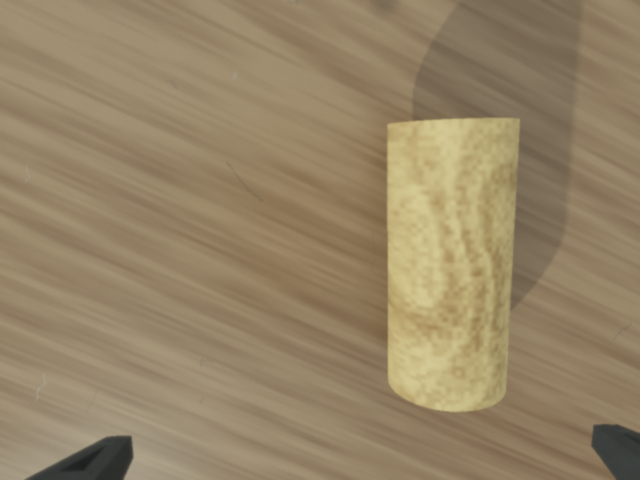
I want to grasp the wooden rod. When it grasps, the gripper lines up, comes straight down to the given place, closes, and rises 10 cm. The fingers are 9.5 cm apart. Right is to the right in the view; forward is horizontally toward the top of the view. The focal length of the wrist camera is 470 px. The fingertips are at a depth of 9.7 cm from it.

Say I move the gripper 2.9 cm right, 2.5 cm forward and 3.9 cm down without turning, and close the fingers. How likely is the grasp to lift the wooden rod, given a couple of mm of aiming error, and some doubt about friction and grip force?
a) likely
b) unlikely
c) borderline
c

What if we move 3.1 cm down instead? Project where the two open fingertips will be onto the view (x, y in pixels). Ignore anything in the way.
[175, 375] and [526, 367]

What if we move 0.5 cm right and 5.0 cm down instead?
[207, 345] and [512, 339]
